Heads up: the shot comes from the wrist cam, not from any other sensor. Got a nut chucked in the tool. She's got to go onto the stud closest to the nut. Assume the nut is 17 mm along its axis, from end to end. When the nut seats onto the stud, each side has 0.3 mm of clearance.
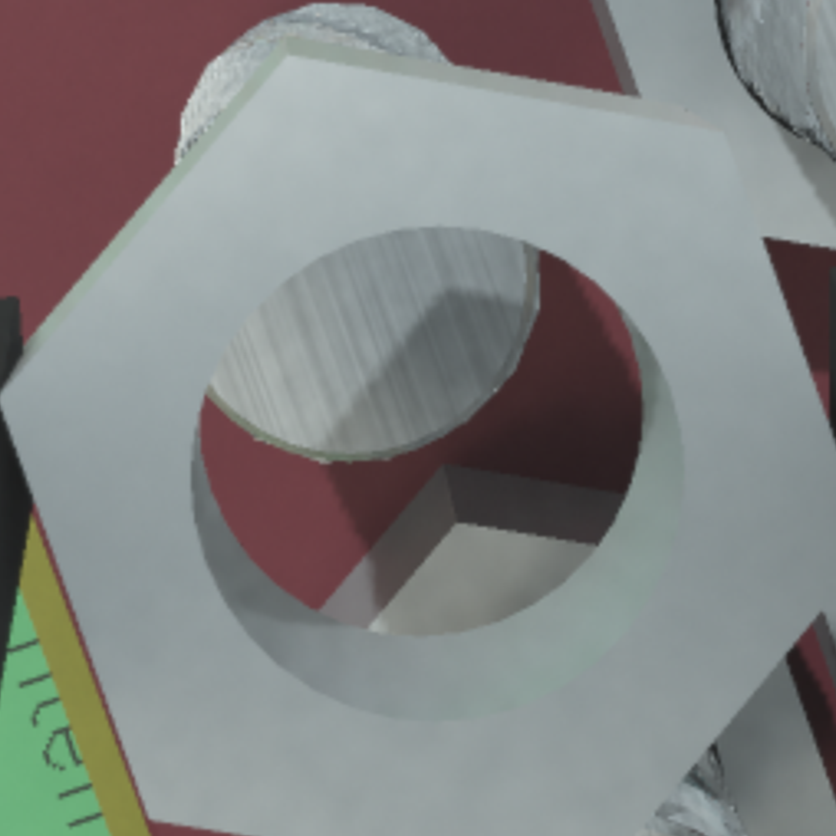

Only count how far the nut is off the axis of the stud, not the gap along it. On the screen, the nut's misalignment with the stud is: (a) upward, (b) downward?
(b) downward
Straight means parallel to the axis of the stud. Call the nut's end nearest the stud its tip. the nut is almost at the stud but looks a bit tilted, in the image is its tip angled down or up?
its tip is angled down.
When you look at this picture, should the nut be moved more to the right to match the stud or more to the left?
left
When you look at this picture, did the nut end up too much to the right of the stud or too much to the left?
right
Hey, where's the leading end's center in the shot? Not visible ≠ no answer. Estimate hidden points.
(421, 412)
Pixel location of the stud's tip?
(351, 279)
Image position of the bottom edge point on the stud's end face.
(351, 453)
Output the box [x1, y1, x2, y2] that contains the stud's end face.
[176, 105, 525, 453]
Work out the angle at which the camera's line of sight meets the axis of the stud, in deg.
10
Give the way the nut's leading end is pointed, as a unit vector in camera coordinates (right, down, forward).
[-0.06, 0.02, 1.00]
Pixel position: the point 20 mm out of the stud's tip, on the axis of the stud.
(362, 351)
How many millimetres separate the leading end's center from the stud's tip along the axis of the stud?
Unclear when looking along the axis: roughly 7 to 27 mm. A look from the side would settle it.
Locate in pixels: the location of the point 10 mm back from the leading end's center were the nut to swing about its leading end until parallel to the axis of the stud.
(432, 459)
